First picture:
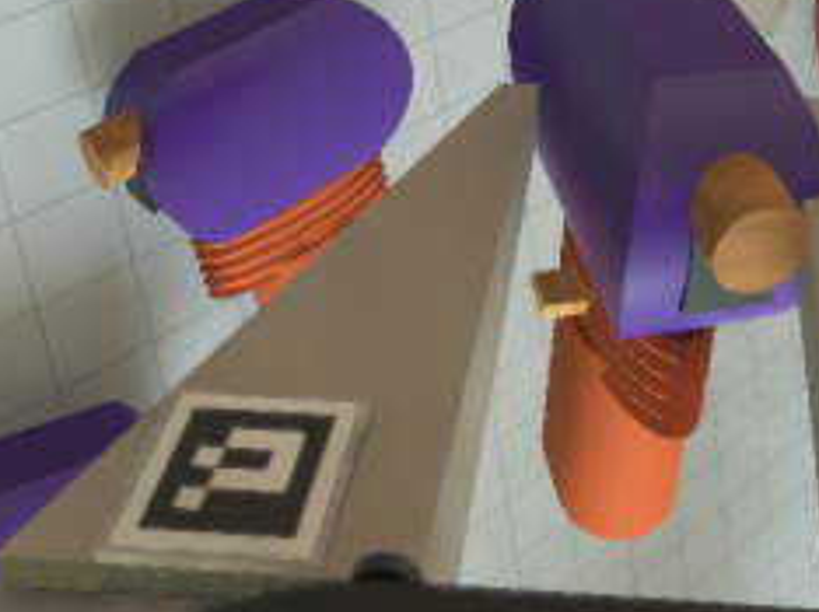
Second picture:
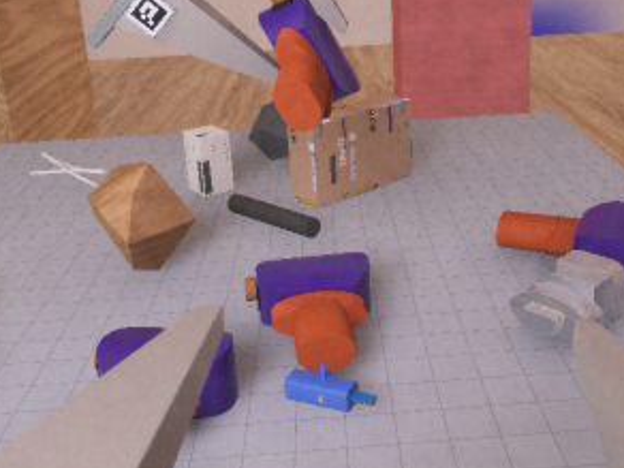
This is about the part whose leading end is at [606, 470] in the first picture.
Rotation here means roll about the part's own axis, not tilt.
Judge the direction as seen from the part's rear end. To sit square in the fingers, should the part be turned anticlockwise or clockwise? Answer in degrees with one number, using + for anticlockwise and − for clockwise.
-21
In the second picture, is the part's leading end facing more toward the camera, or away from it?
toward
